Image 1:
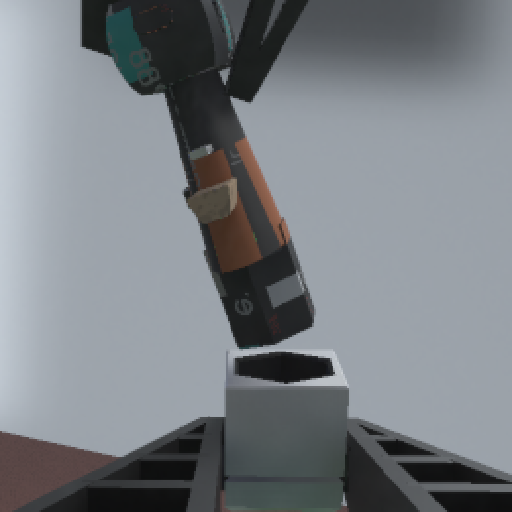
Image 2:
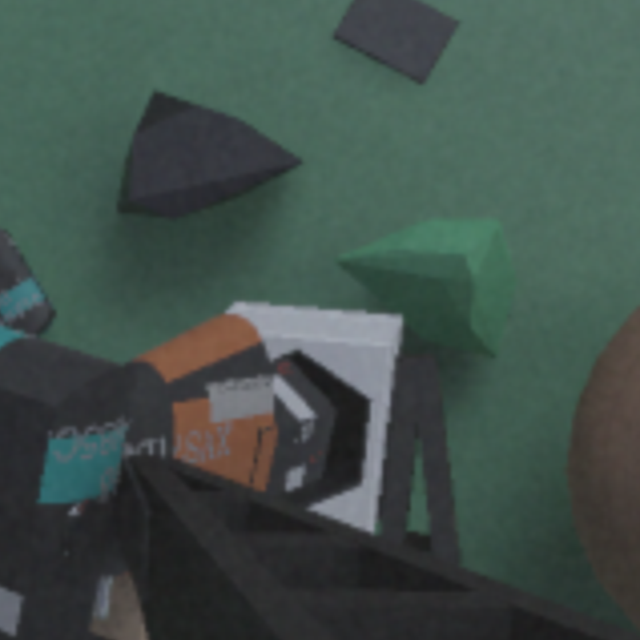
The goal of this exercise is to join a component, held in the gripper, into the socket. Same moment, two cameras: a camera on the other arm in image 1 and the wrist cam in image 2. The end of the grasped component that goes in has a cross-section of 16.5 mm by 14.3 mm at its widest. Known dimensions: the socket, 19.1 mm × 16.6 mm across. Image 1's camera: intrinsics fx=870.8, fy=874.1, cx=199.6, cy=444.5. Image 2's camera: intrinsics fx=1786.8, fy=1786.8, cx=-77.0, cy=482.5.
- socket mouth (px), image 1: (283, 366)
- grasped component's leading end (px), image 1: (278, 332)
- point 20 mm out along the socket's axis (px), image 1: (286, 255)
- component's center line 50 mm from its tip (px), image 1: (180, 49)
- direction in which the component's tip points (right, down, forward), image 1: [0.35, 0.88, 0.32]
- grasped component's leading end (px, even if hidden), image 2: (276, 425)
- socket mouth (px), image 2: (289, 434)
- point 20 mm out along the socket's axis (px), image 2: (268, 471)
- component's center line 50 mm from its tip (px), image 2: (32, 496)
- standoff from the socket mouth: 5.9 mm
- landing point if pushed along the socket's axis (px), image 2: (282, 415)
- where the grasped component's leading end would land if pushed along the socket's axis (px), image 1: (277, 363)

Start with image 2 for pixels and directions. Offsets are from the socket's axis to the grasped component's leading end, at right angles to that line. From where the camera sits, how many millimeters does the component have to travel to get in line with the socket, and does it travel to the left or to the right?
1.0 mm, to the right

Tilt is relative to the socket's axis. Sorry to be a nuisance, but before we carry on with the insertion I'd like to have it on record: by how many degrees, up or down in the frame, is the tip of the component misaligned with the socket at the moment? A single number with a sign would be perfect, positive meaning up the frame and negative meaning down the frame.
-2°

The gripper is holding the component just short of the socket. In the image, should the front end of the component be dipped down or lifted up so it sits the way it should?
up

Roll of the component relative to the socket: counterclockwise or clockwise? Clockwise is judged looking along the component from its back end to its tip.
clockwise

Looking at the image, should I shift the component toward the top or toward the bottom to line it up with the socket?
Shift it toward the bottom of the image.

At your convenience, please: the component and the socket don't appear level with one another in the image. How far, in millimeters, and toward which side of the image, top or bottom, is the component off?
Toward the top, 2.2 mm

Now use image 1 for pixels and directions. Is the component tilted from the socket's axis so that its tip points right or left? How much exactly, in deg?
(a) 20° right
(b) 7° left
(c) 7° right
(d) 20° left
a

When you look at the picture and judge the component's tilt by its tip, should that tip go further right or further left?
The tip should go further left.

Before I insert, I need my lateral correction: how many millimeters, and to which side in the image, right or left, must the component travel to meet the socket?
1.2 mm, right

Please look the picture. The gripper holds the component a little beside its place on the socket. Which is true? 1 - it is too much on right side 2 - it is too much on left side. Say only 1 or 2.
2
